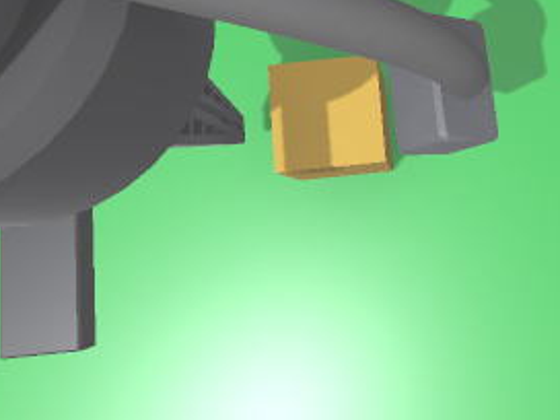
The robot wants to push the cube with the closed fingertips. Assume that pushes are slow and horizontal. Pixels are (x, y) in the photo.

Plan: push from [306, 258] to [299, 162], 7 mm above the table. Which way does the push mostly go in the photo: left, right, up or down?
up

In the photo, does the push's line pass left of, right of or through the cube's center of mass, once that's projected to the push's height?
Left of it

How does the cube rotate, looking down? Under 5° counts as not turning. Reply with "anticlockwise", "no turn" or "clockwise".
clockwise
